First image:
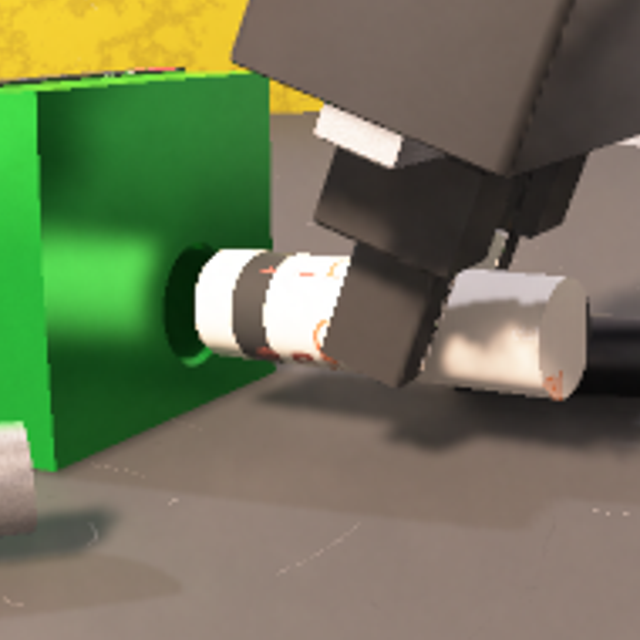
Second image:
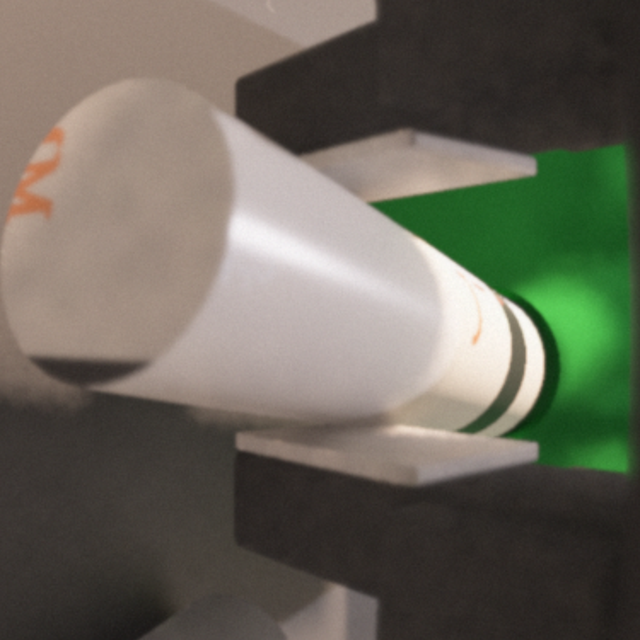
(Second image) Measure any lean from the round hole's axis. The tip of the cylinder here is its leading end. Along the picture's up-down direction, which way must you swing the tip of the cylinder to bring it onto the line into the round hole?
Upward

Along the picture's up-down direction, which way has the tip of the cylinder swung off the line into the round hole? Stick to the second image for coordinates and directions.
Downward

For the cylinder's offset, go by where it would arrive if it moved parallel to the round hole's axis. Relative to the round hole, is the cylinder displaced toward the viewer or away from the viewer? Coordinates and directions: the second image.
Toward the viewer
